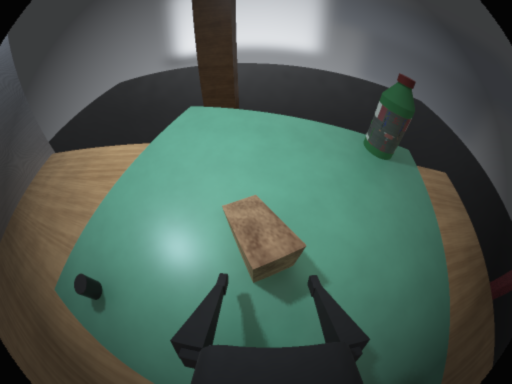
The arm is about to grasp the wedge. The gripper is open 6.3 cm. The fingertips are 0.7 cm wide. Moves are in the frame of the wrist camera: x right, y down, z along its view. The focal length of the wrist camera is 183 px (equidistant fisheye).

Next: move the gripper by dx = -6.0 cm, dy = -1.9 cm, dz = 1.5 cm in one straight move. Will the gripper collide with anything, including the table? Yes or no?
Yes
